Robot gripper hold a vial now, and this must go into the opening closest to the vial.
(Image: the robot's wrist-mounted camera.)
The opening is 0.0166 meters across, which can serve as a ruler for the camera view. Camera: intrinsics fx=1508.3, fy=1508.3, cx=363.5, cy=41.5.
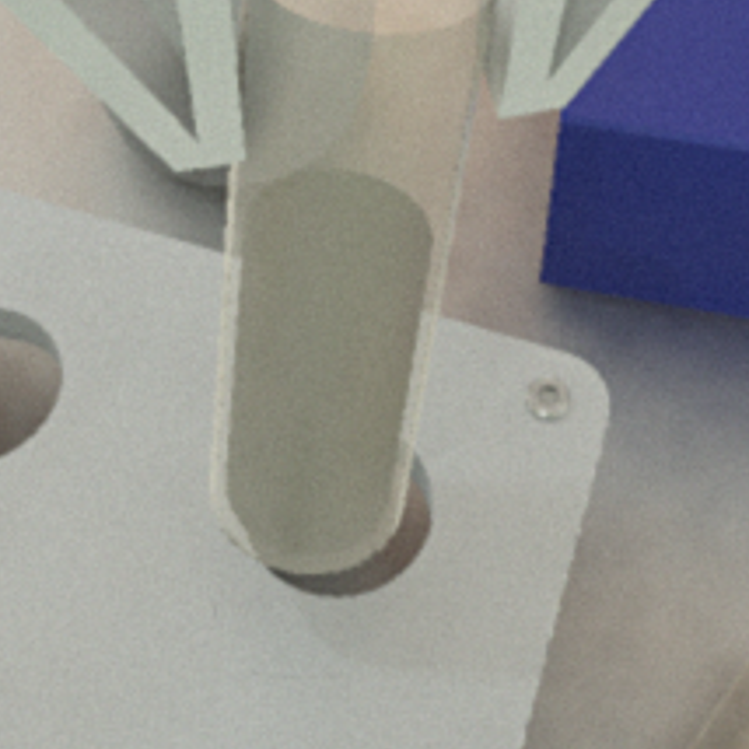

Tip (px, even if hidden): (306, 498)
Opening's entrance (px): (338, 503)
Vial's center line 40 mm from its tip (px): (354, 107)
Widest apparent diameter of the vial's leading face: 173 px
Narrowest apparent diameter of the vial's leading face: 142 px
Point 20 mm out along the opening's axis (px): (331, 385)
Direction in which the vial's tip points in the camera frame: [-0.10, 0.81, 0.57]
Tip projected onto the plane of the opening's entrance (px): (310, 543)

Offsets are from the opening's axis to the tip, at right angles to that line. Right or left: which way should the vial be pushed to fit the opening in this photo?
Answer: It should be pushed to the right.

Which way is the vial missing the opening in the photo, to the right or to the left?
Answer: It's missing it to the left.

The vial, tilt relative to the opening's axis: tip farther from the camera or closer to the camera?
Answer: Closer

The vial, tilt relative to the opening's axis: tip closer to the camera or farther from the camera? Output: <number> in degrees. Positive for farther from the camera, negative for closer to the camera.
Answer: -12

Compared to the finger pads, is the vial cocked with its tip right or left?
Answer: Left

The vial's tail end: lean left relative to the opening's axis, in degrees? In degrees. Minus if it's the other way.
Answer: -8

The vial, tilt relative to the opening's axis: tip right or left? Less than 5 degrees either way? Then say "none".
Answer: Left

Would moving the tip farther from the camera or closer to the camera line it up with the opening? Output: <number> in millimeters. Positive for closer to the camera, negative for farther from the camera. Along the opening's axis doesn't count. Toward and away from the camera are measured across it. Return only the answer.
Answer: -3.4

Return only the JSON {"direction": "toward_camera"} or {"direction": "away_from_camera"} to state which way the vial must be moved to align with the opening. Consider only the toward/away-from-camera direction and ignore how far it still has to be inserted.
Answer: {"direction": "away_from_camera"}
